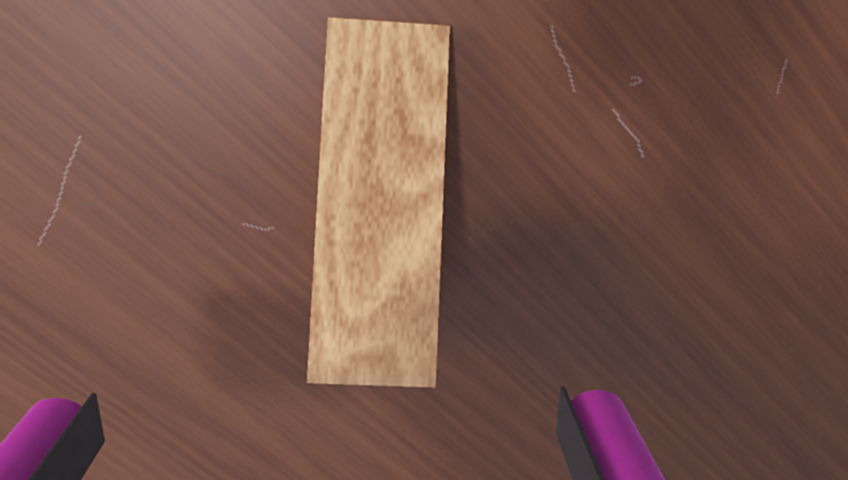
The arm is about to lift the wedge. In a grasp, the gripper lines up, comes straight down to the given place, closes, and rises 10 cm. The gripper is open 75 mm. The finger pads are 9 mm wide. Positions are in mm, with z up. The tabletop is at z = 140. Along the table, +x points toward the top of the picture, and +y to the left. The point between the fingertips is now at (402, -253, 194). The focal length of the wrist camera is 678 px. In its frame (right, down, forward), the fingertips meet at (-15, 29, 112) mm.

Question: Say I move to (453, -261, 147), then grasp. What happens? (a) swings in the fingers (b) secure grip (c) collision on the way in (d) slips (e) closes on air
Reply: b

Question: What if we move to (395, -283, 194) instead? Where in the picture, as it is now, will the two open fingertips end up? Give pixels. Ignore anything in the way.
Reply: (287, 445) and (725, 437)

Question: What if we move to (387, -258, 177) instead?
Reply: (171, 430) and (554, 424)

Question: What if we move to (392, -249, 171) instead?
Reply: (135, 390) and (508, 385)
